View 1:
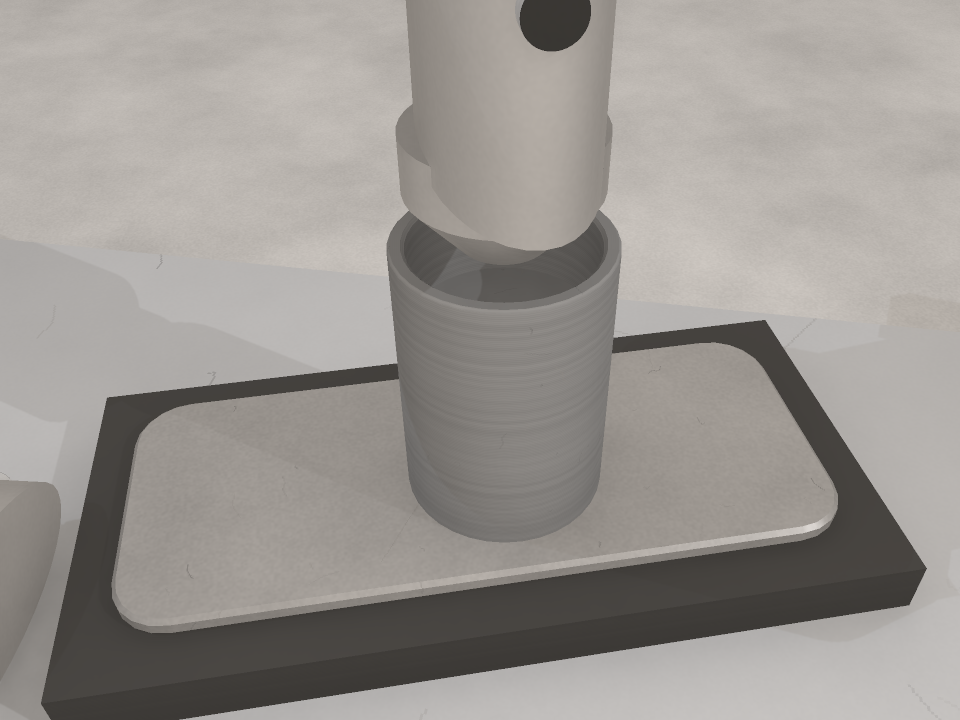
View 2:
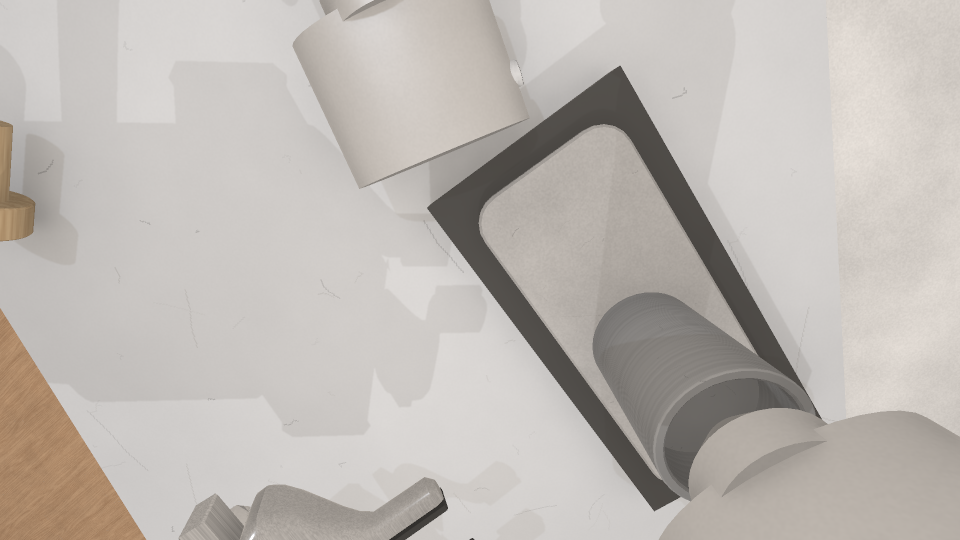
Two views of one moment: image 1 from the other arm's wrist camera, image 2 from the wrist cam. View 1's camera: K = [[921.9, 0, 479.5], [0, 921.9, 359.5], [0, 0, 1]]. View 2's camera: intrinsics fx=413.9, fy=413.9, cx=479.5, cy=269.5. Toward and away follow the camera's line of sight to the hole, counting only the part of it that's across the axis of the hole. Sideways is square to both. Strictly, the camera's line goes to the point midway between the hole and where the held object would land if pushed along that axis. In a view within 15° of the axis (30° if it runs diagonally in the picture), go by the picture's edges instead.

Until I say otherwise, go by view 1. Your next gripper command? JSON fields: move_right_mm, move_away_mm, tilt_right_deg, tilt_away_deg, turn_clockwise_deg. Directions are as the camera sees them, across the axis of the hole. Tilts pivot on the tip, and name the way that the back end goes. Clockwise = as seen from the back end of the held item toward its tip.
{"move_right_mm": 0.0, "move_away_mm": -0.1, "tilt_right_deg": 0, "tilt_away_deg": 0, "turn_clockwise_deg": 0}
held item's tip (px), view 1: (503, 238)
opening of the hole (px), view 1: (503, 240)
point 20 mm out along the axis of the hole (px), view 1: (503, 117)
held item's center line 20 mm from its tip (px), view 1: (503, 115)
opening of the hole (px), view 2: (735, 442)
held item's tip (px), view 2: (736, 442)
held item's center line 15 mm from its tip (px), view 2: (786, 497)
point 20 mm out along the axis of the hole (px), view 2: (805, 520)
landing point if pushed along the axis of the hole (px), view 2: (736, 442)
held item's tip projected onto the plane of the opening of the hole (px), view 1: (503, 239)
